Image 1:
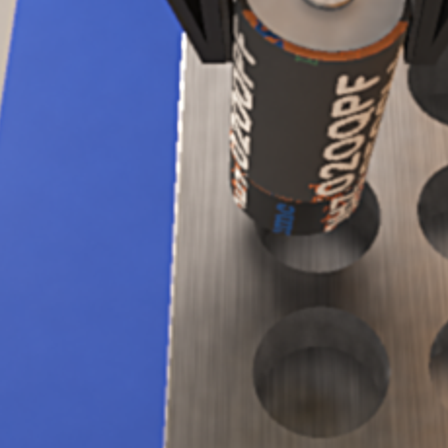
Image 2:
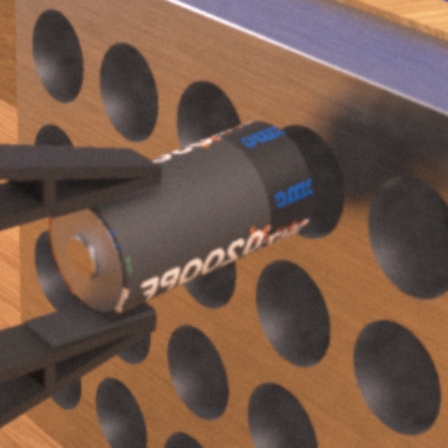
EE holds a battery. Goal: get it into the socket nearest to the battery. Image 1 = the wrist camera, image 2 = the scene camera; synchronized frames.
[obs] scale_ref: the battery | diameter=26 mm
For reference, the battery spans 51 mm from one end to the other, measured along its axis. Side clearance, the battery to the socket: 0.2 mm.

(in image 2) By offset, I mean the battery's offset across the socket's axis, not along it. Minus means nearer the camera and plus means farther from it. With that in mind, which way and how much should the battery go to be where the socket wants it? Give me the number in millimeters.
+4 mm

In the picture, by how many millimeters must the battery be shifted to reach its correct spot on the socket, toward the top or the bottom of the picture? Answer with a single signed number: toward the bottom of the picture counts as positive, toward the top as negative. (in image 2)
+3 mm

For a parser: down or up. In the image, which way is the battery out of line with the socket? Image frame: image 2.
up

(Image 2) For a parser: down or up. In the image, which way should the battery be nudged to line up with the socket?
down

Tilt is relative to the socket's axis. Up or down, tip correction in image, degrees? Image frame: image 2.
Down 6°

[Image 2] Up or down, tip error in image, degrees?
Up 6°

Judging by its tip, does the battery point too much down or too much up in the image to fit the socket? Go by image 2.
up
